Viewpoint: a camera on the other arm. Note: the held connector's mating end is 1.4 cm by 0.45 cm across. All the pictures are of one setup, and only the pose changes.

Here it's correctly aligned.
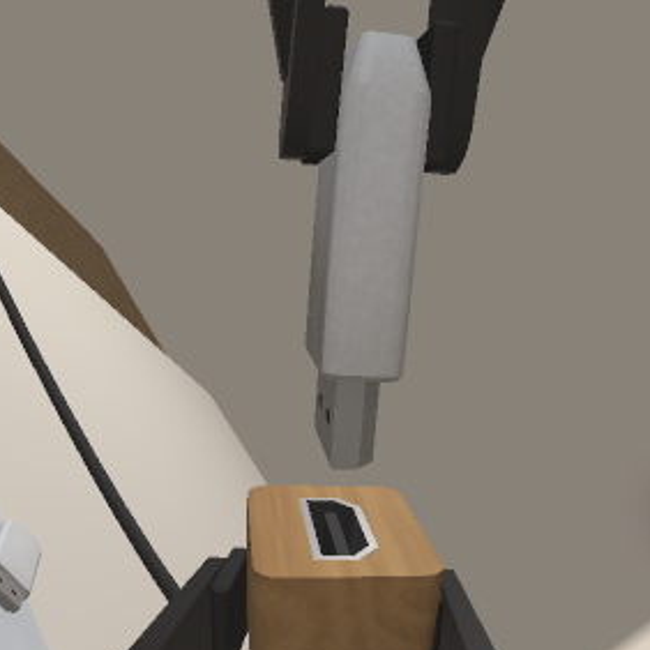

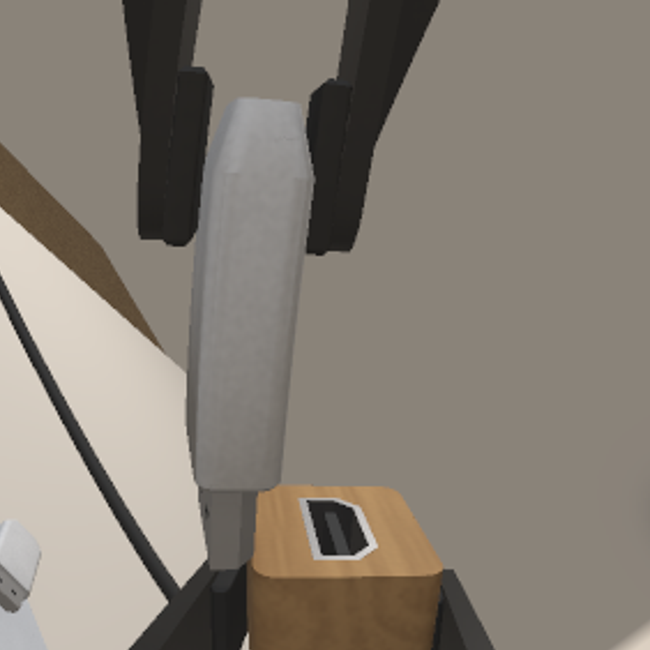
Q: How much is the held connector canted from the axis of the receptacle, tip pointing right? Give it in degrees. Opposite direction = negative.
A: -2.6
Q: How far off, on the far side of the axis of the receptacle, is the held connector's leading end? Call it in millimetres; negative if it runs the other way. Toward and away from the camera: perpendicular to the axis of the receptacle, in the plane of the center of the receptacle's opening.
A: -5
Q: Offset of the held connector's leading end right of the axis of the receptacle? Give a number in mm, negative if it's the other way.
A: -12
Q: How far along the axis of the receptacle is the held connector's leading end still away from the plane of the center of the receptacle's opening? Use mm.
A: 1 mm

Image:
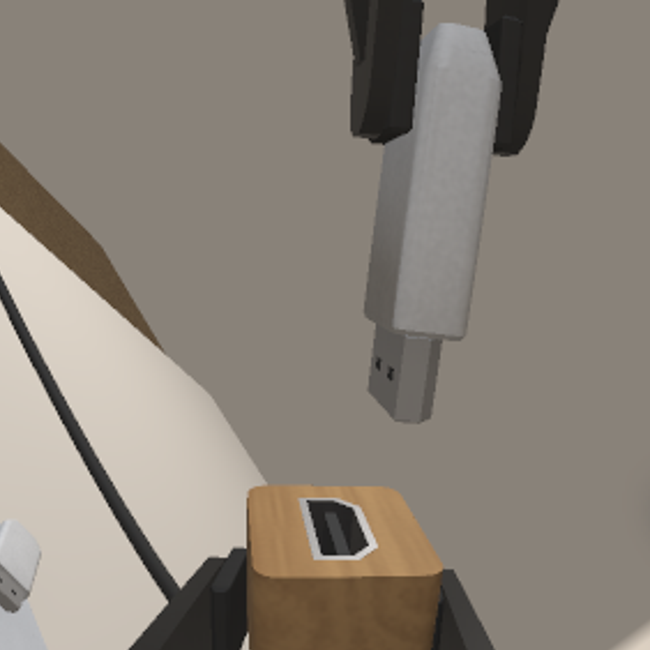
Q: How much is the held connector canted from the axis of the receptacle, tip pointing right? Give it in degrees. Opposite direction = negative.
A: -1.8
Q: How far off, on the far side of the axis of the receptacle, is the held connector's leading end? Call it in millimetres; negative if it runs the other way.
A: 5
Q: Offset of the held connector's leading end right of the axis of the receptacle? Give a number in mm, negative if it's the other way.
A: 6
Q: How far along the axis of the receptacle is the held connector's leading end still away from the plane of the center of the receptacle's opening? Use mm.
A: 13 mm

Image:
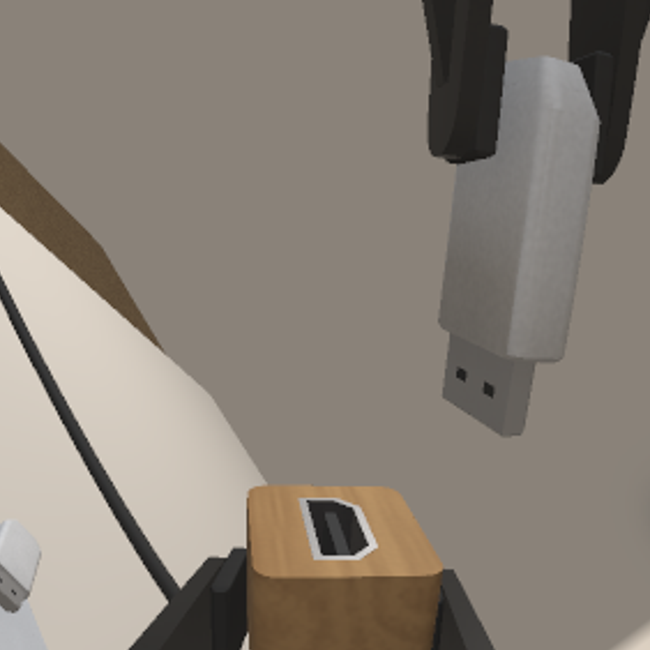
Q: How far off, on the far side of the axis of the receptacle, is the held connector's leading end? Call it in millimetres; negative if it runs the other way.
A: 11
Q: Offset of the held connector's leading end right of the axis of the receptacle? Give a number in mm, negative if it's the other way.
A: 15
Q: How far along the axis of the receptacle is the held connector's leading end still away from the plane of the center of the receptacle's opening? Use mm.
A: 11 mm

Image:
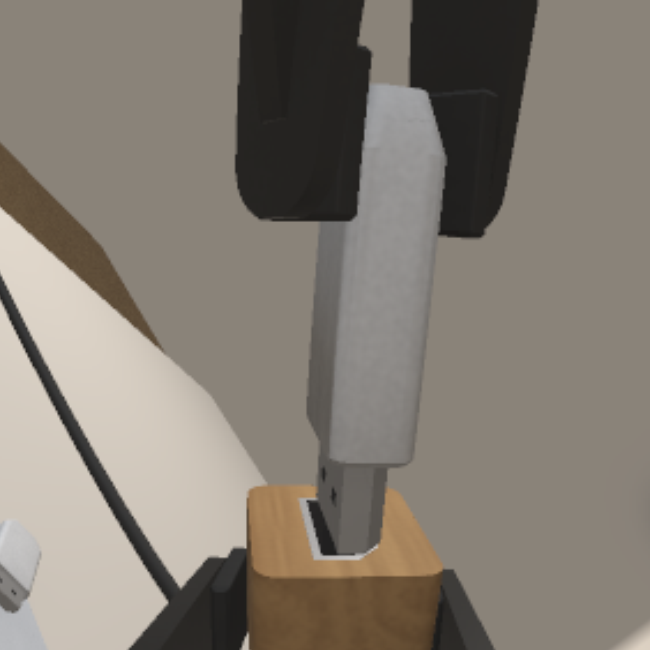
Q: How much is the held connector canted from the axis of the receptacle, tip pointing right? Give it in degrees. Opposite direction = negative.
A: 0.0
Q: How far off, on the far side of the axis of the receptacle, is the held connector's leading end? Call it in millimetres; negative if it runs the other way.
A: -5
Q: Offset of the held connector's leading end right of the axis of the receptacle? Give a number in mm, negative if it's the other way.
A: 1
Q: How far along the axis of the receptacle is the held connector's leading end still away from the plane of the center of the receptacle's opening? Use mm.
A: 3 mm

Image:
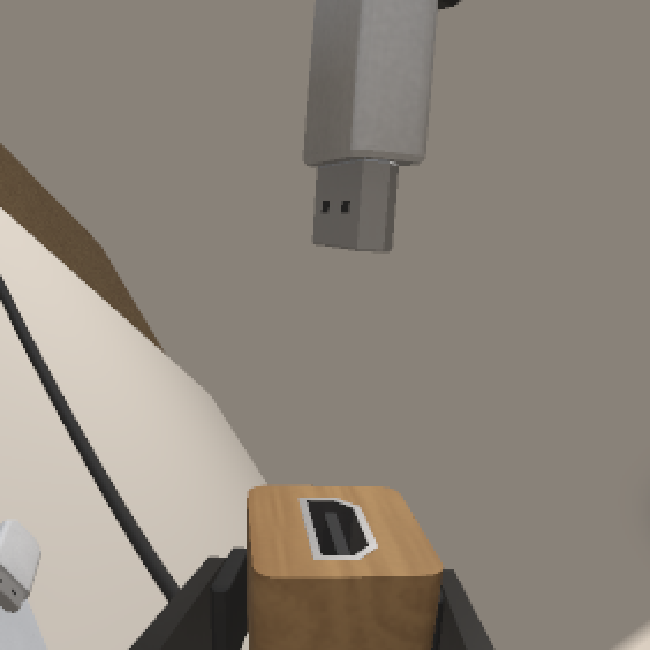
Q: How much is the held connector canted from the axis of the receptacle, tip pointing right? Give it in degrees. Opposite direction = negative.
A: 1.1
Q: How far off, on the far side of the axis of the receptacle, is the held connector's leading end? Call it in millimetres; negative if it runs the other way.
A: 4
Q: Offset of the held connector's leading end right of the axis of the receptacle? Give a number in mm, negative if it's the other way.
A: -1
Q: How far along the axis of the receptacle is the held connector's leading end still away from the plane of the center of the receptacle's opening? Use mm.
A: 30 mm

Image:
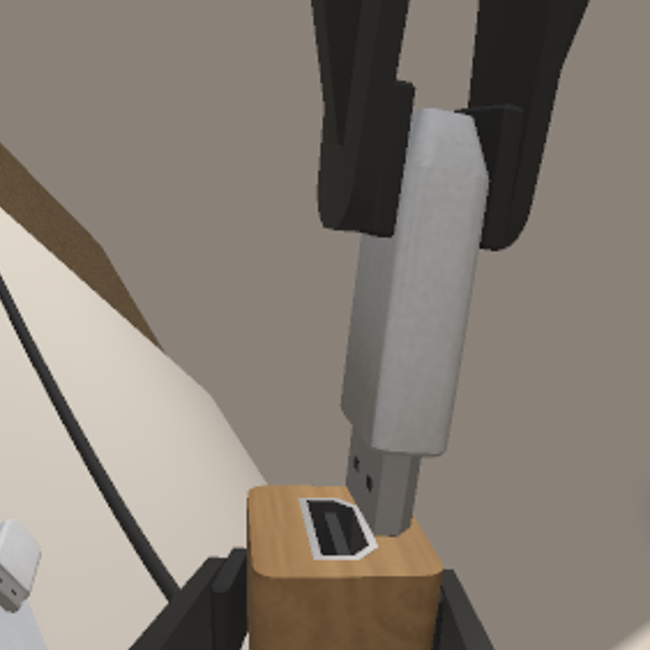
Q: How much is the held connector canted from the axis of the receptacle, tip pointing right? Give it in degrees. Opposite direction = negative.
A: -2.1
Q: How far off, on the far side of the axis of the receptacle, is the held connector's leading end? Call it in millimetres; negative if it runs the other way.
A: 0
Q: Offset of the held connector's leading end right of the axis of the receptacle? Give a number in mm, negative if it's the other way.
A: 4
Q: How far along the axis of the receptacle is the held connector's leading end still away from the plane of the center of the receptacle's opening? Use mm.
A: 2 mm

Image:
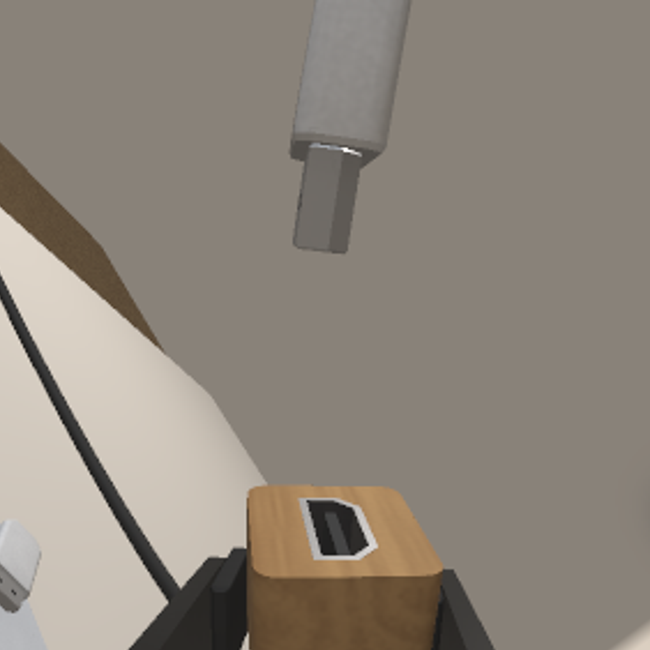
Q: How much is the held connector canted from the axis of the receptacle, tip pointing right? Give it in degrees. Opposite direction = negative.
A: -3.6
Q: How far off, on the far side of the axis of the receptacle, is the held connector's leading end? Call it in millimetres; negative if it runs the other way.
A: -4
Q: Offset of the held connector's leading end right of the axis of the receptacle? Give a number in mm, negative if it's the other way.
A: -4
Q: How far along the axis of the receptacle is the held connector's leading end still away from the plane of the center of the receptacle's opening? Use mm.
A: 29 mm
